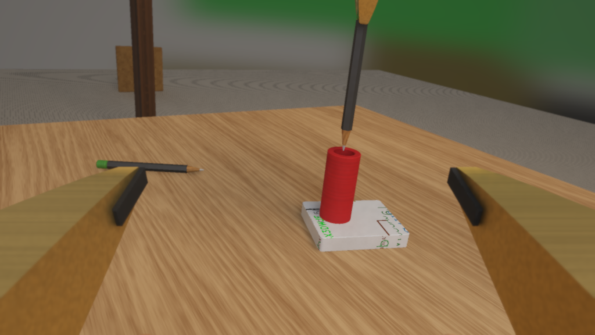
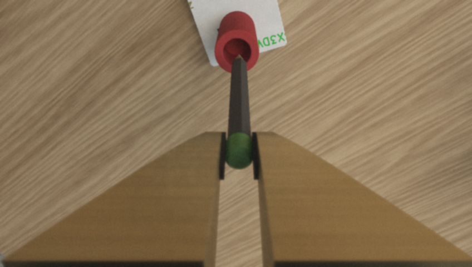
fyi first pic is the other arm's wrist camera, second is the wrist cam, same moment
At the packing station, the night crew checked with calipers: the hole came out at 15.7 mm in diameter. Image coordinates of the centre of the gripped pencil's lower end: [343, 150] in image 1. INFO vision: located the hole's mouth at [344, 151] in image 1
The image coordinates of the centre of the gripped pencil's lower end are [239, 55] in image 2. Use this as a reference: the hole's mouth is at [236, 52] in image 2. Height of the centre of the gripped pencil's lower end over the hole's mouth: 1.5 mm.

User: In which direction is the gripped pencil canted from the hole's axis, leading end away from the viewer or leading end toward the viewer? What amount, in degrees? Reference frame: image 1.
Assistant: 0 degrees

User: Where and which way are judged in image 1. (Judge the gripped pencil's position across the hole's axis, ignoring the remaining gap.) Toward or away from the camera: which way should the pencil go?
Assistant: Away from the camera

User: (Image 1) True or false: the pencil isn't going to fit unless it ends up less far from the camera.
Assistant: False

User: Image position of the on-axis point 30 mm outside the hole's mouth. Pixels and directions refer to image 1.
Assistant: [350, 112]

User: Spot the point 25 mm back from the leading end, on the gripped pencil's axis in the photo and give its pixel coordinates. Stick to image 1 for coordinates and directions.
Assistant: [348, 117]

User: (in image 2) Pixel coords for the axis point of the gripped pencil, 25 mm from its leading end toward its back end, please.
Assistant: [239, 71]

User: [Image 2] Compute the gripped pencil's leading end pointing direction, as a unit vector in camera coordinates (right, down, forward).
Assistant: [0.00, -0.50, 0.86]

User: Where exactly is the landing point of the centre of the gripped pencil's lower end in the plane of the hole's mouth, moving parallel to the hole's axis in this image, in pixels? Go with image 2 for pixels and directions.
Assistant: [239, 54]

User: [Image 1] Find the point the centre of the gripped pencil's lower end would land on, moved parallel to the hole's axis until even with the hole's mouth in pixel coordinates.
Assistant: [343, 152]

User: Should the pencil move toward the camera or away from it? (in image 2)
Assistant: toward

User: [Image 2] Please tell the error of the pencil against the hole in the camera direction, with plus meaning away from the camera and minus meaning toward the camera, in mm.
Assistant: +1.0 mm
